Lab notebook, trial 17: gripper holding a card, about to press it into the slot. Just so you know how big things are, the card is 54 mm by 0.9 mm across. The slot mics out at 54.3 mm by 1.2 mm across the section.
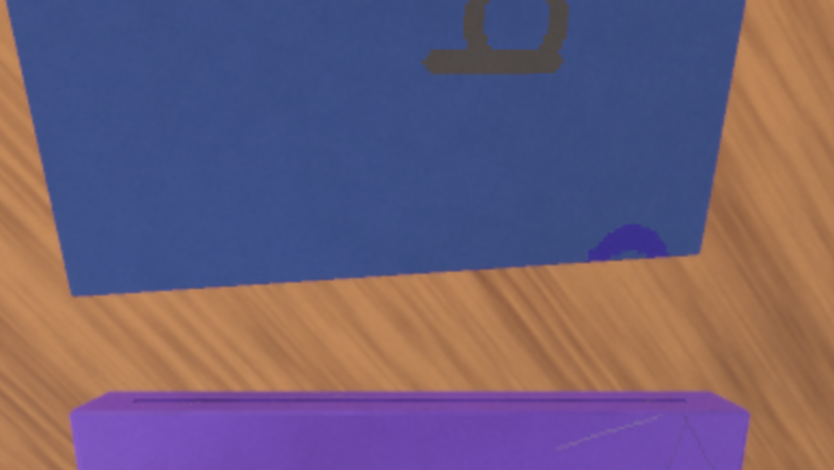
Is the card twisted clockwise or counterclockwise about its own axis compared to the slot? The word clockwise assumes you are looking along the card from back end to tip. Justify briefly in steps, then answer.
Across its tip, its midline runs from (91, 295) to (683, 255)
Matched to the slot, that would run from (107, 274) to (716, 273)
So it's rolled about 15° counterclockwise
So: counterclockwise
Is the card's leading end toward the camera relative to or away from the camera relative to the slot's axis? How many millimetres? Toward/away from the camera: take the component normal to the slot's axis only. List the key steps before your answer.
Tip at (412, 273), slot at (409, 400)
Gap along the axis ≈ 12.2 mm
Pushed straight in, it lands at (412, 416)
Its miss has a component of 16.5 px toward the camera
Scale that way ≈ 2.14 px/mm
Offset = 16.5 / 2.14 = 7.7 mm
So: toward, 7.7 mm
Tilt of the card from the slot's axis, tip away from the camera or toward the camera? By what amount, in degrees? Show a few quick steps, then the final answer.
If it were straight, the card would be seen about 88° from end-on
It's seen about 77° from end-on
Its back end leans 88 - 77 = 11° toward the camera, so its tip points away from the camera
So: away, 11 deg
